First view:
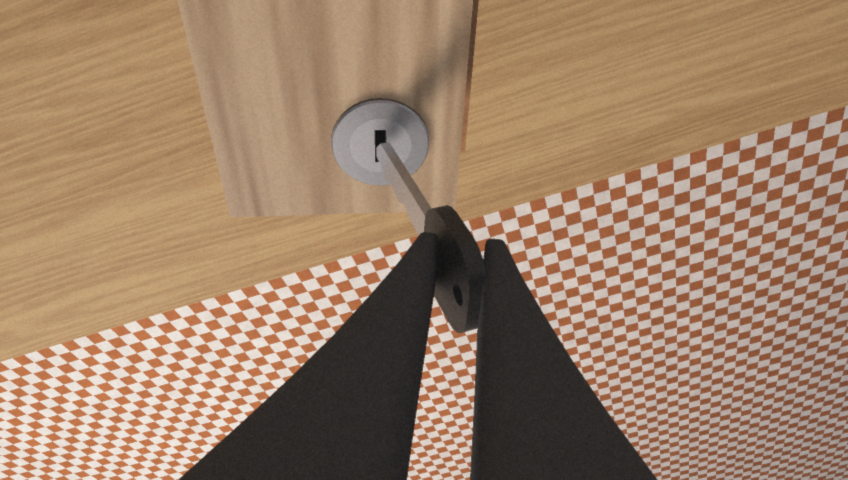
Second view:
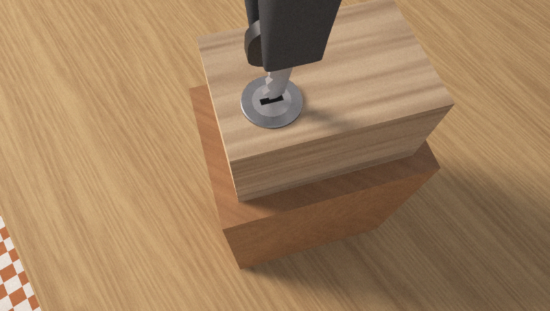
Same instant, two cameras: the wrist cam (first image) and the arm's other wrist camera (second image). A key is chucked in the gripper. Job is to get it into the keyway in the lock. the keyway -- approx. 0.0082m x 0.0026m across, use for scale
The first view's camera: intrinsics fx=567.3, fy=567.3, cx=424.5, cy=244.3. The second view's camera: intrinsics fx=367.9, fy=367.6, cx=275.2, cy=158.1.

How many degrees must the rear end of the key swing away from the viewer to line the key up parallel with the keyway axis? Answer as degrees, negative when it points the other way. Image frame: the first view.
-1
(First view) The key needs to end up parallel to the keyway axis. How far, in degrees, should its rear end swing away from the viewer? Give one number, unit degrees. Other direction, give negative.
-1
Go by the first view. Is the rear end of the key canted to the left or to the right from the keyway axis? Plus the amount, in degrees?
right, 16°
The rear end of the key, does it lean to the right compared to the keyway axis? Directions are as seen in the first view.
yes
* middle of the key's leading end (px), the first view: (380, 151)
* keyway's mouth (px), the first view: (380, 146)
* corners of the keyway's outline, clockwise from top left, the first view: (374, 129), (386, 129), (386, 161), (375, 162)
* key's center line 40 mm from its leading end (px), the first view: (453, 270)
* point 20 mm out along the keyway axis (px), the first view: (384, 199)
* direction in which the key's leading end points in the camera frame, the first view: [-0.36, -0.62, 0.69]
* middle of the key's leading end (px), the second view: (271, 96)
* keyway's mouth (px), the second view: (271, 99)
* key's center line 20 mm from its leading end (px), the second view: (277, 72)
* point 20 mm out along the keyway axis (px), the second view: (272, 61)
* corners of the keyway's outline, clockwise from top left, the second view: (259, 99), (281, 94), (284, 100), (261, 105)
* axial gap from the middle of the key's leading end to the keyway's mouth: 2.2 mm
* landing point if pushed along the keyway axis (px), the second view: (271, 99)
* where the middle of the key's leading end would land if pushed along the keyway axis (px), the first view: (380, 146)
